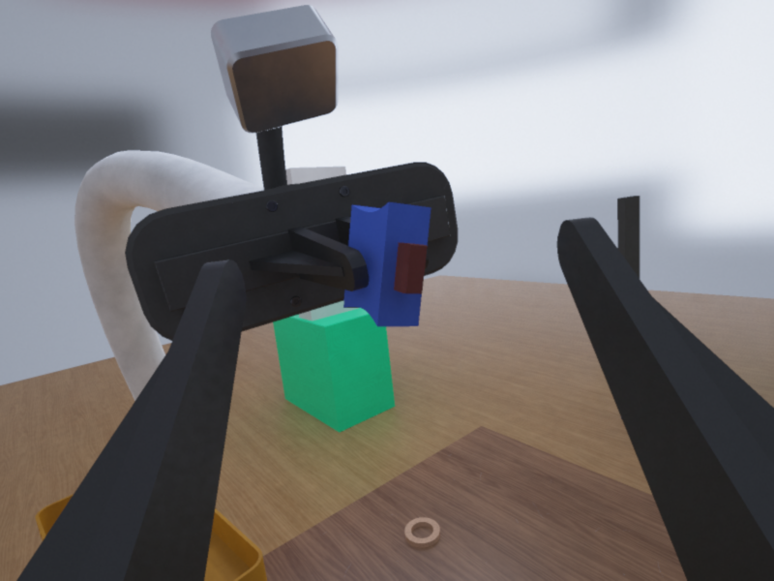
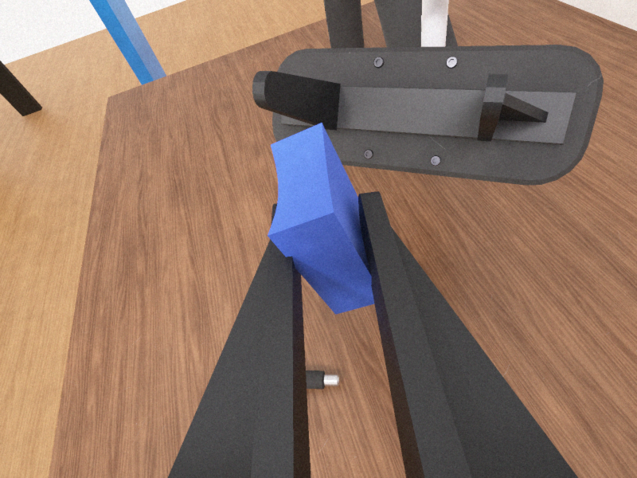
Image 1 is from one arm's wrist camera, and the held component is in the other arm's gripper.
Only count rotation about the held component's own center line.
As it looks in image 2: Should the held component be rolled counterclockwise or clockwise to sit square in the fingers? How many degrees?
Clockwise, 17.9 deg
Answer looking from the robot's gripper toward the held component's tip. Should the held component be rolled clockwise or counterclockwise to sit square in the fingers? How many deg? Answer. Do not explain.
Clockwise, 17.9 deg
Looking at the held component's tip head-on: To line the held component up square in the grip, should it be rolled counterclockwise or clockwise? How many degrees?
Counterclockwise, 17.9 deg
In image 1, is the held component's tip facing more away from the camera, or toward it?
Toward
